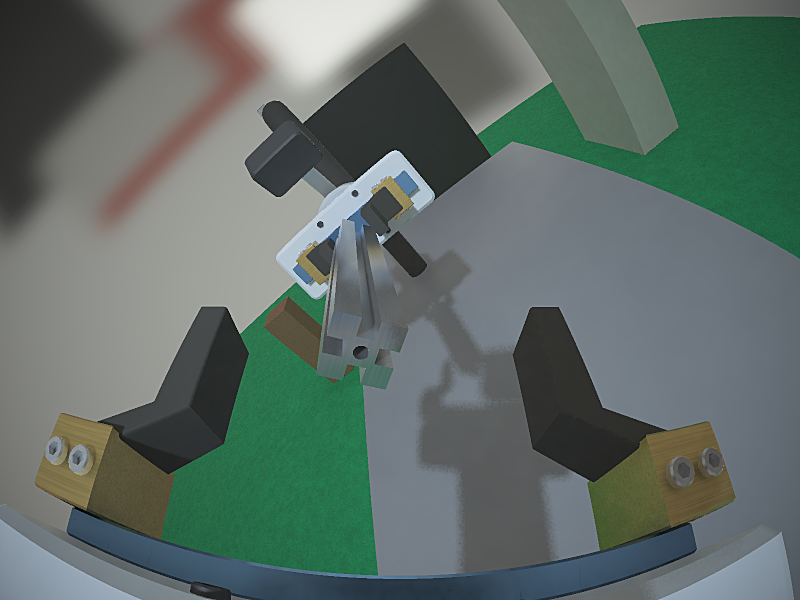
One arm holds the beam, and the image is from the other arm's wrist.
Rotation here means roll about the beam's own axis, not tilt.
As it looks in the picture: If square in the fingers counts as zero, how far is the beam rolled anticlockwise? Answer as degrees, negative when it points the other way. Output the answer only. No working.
31.6
